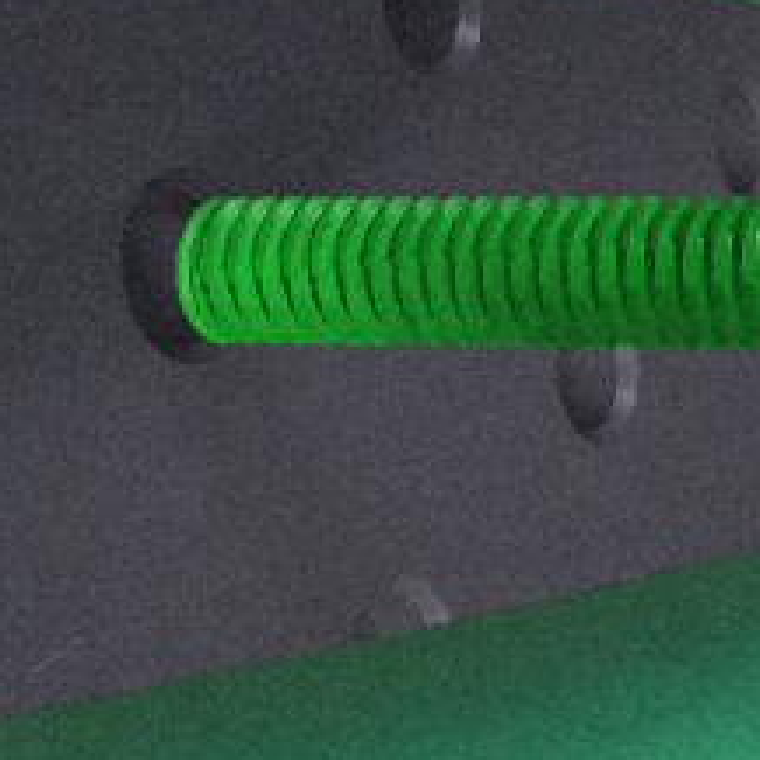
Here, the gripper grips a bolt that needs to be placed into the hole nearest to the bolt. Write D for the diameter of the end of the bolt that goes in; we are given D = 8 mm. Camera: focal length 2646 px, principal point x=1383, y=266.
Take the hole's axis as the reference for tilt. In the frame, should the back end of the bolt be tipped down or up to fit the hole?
up
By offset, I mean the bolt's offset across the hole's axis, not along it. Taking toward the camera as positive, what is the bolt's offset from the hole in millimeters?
1 mm
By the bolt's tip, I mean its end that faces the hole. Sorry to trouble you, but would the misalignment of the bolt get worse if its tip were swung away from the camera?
No
